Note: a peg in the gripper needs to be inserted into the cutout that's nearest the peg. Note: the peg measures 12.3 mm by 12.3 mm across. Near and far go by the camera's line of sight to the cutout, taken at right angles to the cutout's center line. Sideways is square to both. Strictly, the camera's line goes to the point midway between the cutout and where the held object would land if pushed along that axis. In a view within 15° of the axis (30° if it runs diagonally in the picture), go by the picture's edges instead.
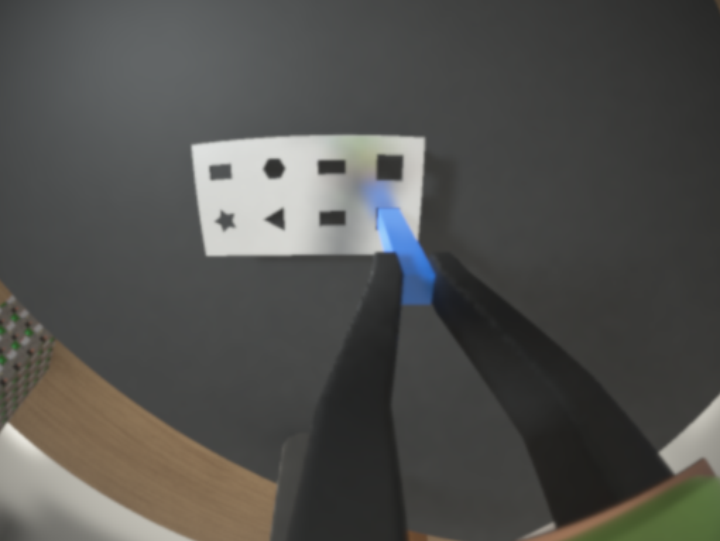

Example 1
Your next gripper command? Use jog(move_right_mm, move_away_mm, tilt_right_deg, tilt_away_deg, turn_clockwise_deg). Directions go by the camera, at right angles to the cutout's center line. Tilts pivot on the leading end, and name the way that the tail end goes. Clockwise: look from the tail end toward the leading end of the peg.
jog(-0.4, 0.6, 0, 0, 0)
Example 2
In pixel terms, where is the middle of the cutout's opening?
[387, 218]
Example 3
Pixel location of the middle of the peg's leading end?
[388, 218]
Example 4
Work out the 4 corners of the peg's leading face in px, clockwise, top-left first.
[378, 208], [399, 208], [398, 228], [377, 228]
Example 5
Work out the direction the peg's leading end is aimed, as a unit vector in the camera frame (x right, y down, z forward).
[0.00, -0.45, 0.89]
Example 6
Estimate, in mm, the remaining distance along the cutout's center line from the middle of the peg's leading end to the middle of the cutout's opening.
Unclear at this size: about 0 to 11 mm. A closer look would help.
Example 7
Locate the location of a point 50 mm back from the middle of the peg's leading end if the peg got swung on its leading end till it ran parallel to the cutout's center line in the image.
[401, 251]
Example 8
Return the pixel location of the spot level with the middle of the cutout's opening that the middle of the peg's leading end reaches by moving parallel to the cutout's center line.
[388, 217]
